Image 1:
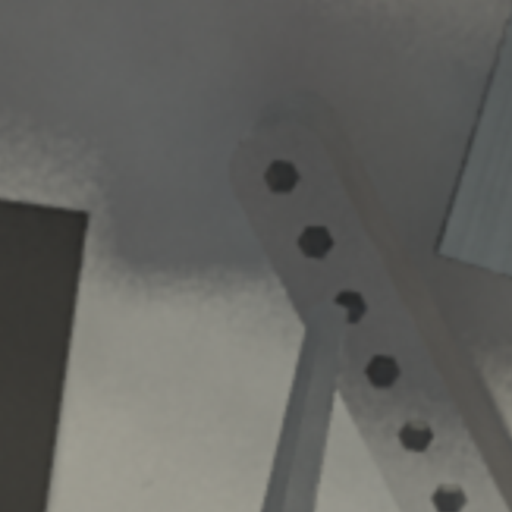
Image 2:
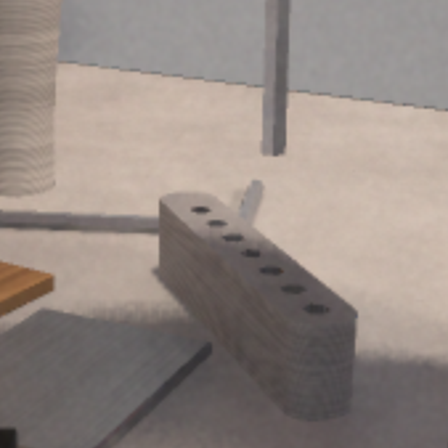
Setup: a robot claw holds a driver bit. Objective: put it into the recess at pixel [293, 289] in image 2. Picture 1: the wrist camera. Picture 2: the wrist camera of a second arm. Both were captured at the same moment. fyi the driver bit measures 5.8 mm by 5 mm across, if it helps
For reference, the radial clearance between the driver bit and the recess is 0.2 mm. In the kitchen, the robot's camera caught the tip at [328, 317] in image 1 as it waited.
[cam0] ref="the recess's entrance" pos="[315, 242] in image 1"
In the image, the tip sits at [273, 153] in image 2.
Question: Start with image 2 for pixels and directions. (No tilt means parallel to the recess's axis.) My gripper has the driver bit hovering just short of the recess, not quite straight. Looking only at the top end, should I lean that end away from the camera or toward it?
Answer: Toward the camera.
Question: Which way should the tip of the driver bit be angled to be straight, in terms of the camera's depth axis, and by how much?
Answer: Away from the camera, 3°
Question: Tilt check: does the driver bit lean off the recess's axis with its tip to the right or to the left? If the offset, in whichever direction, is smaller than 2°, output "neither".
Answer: neither
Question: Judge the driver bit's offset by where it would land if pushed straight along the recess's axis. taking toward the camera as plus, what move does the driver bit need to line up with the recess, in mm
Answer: -1.0 mm
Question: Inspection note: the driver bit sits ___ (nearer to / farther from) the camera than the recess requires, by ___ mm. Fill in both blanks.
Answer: Nearer to, 1.0 mm
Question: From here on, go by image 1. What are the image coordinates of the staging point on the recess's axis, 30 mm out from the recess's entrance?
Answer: [289, 322]
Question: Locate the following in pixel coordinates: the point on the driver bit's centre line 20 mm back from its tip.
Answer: [312, 395]
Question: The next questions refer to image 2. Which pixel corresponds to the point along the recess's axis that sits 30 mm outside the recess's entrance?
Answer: [299, 159]
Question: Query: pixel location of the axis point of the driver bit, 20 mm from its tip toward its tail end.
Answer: [276, 60]
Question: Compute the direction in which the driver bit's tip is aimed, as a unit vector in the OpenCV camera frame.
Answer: [-0.02, 0.97, 0.24]
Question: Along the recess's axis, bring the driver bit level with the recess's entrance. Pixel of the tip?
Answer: [267, 289]
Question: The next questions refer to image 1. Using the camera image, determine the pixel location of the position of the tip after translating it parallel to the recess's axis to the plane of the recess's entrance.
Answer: [350, 235]
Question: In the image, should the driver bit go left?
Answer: Yes
